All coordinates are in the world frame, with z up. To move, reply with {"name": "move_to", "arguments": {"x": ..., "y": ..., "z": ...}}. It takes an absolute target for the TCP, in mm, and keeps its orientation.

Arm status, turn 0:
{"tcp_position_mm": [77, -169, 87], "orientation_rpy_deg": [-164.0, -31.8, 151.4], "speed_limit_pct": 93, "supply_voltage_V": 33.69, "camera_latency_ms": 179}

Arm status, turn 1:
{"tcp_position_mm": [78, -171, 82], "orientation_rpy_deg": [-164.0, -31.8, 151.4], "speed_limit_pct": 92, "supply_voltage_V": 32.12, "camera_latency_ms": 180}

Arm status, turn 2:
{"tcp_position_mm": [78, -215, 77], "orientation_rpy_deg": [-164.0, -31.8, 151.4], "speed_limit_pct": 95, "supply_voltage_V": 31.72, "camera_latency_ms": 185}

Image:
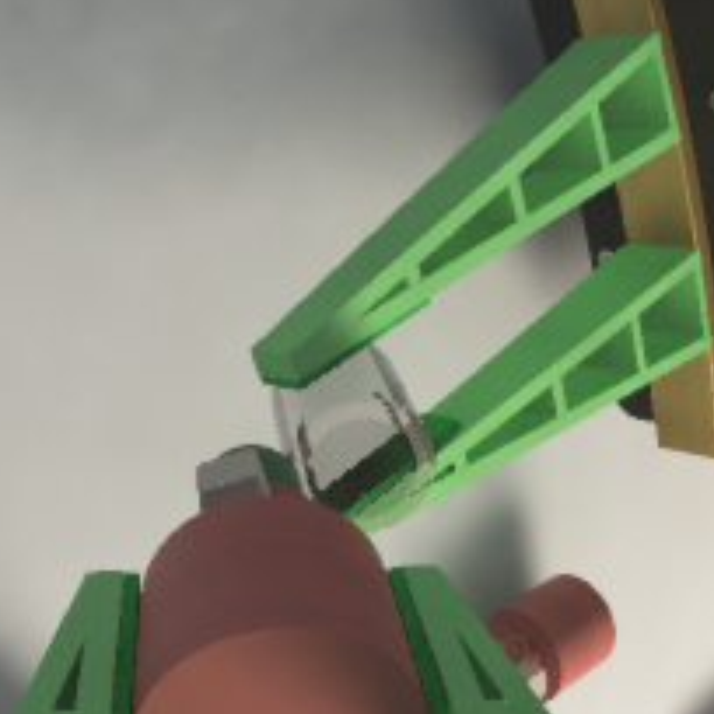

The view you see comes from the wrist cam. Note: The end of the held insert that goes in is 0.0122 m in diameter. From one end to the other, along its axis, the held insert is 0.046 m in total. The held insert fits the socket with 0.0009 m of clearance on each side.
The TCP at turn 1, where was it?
[78, -171, 82]
